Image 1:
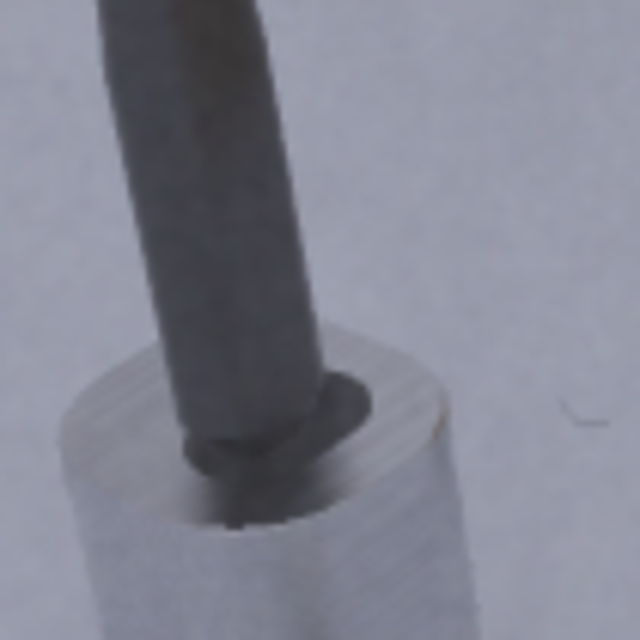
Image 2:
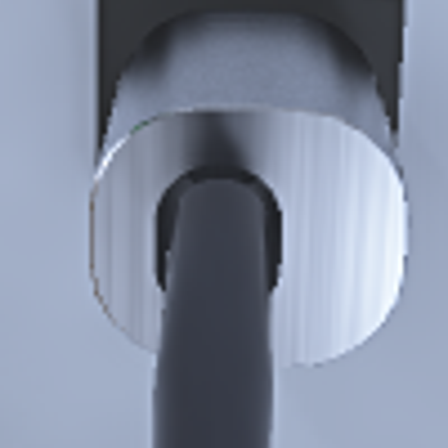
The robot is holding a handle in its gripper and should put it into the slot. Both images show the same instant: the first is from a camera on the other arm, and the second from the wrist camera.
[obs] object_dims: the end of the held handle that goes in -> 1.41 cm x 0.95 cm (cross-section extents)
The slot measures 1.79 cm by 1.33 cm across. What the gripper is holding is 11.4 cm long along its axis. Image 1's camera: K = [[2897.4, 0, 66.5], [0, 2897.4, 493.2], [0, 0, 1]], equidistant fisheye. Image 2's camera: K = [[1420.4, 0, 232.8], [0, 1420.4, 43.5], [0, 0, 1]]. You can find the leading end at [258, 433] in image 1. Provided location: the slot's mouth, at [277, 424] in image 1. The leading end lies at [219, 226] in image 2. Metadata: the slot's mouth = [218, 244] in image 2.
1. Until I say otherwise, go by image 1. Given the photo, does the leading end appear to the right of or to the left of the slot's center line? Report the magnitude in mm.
1.7 mm left
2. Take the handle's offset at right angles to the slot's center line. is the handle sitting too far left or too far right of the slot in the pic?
too far left
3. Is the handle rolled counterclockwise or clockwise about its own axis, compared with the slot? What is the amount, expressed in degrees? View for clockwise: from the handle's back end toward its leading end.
1 deg clockwise
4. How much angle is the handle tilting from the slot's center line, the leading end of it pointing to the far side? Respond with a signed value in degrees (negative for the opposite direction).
0
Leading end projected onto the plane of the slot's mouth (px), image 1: [258, 435]
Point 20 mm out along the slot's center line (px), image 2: [214, 339]
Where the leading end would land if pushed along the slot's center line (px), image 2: [219, 225]
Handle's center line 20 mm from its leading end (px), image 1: [219, 233]
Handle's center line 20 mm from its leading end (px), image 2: [216, 319]
